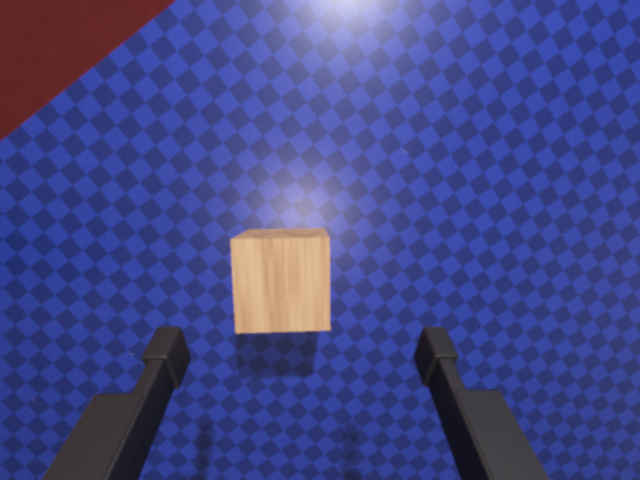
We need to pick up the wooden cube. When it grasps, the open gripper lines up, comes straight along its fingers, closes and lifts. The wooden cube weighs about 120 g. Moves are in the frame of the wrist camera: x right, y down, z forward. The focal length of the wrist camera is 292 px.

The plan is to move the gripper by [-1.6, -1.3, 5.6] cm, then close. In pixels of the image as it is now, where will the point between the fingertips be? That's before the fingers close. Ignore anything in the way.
[283, 291]

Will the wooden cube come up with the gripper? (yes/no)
yes

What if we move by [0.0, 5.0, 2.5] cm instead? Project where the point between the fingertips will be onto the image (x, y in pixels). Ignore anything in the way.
[306, 421]

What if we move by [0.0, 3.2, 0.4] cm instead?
[304, 410]

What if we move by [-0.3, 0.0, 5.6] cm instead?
[304, 311]

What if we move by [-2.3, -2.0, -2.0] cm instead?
[239, 306]

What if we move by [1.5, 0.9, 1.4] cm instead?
[335, 350]

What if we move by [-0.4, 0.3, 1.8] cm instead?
[298, 336]

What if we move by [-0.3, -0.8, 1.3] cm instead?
[299, 316]

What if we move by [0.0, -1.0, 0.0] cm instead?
[304, 319]
